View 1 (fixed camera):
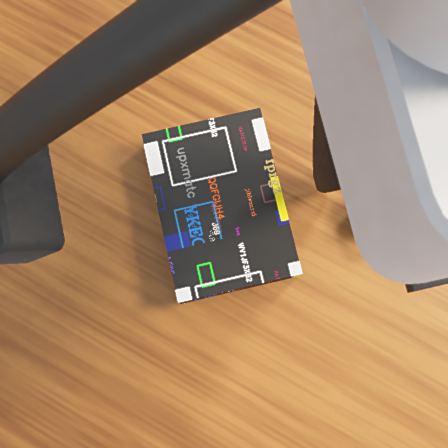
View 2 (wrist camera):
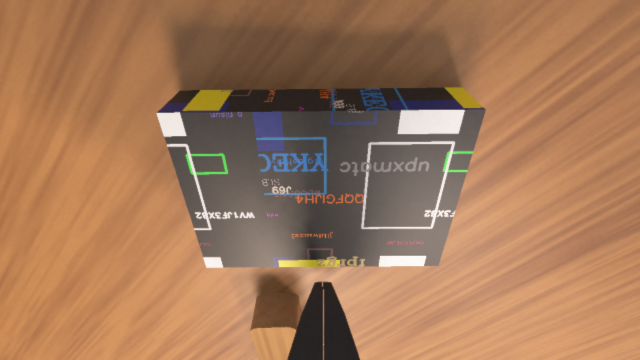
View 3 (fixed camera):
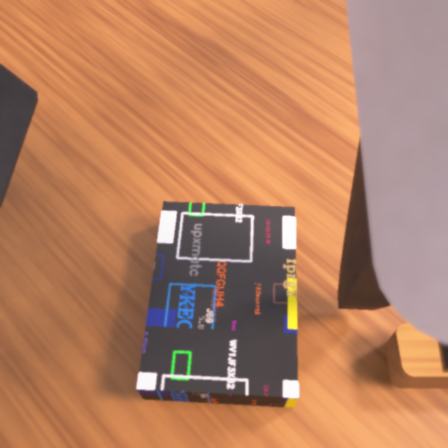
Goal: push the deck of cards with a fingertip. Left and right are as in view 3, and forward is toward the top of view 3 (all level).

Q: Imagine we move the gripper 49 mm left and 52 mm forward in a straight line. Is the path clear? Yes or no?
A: No
